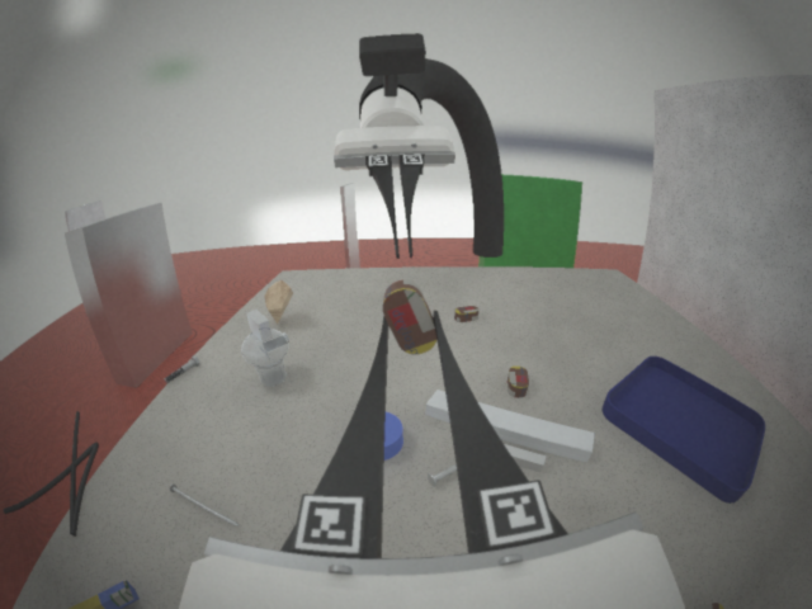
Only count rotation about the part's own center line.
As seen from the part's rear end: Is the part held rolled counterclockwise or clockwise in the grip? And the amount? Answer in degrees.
19° counterclockwise
